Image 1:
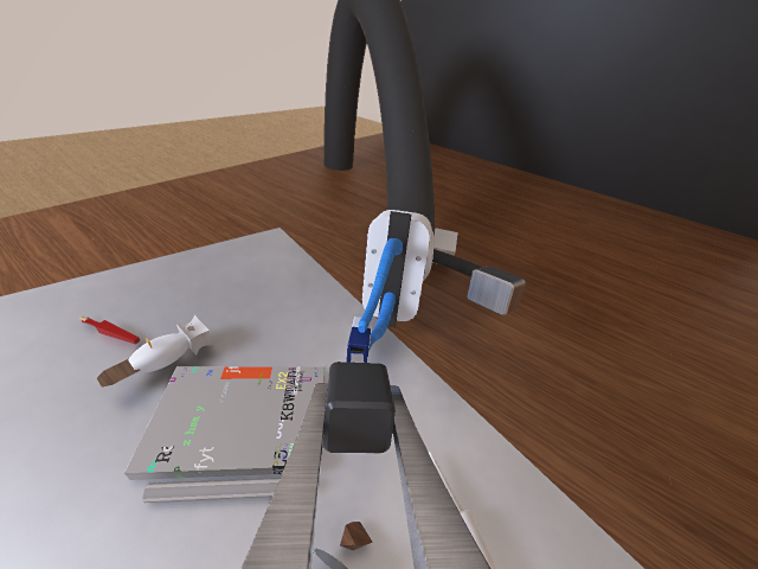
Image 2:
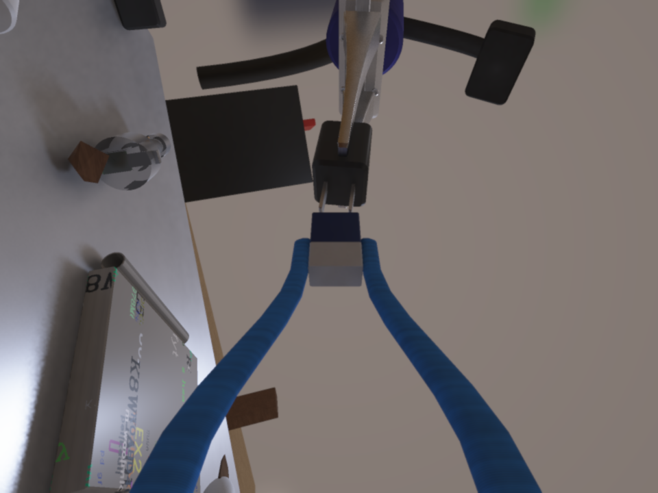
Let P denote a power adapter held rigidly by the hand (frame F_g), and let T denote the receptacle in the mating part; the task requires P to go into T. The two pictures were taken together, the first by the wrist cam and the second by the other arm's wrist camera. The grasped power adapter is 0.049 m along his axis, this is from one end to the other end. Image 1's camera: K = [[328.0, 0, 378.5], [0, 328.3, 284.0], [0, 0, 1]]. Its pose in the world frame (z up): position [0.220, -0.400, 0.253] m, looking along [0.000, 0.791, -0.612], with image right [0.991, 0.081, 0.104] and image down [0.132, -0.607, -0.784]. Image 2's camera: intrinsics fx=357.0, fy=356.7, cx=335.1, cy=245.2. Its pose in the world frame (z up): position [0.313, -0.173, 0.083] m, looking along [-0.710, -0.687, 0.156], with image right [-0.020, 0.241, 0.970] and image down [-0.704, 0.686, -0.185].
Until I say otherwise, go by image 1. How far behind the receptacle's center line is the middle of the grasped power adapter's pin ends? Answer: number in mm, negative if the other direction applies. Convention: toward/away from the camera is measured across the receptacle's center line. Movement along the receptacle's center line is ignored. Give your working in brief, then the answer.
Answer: Image 1: tip at [356, 365], receptacle at [356, 359]
Image 2: tip at [335, 214], receptacle at [335, 222]
Let g be the gap along the axis, d the offset away from image 1's camera, and s the offset to the right in image 1
s ≈ 0.3 mm
In image 1 it looks 3.1 mm out along the axis: 0.6 g + 0.8 d = 3.1
In image 2 it looks -0.2 mm across the axis (right is positive): -1.0 d - 0.08 s = -0.2
Solving: g = 4.9 mm, d = 0.2 mm
Answer: 0.2
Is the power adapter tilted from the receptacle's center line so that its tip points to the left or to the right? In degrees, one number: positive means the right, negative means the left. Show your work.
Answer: Tip at [356, 365]
30 mm back along its center line: [357, 400]
If it were straight, that would be at [348, 406]
The difference has a component of 8.1 px to the right
At about 2.21 px/mm, that's 8.1 / 2.21 = 3.7 mm
Its back end leans asin(3.7 / 30) = 7° that way, so its tip points to the left
Answer: -7
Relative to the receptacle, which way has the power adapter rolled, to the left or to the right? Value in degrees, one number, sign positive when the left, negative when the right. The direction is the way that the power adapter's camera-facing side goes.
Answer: 0
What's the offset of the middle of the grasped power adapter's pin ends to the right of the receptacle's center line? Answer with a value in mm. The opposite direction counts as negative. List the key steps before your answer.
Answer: Tip at [356, 365], receptacle at [356, 359]
Gap along the axis ≈ 4.9 mm
Pushed straight in, it lands at [357, 359]
Its miss has a component of 0.5 px to the right
Scale that way ≈ 1.81 px/mm
Offset = 0.5 / 1.81 = 0.3 mm
Answer: 0.3
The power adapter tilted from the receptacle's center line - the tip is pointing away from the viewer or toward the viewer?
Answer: away
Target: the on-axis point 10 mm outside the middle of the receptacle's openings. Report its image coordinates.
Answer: [354, 370]
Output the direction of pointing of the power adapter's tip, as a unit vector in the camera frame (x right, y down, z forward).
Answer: [-0.09, -0.30, 0.95]
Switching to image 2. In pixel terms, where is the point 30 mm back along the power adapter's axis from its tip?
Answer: [342, 167]
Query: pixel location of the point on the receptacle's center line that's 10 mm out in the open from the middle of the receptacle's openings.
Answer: [335, 207]
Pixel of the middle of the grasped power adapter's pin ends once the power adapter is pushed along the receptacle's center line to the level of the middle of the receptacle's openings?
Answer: [335, 221]
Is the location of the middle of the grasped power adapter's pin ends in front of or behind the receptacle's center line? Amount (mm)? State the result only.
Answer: in front, 0.2 mm
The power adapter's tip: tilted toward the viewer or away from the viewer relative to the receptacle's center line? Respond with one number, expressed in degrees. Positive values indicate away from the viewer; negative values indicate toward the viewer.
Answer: 8
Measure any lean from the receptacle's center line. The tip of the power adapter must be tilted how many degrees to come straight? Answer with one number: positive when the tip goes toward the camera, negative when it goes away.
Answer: +8°
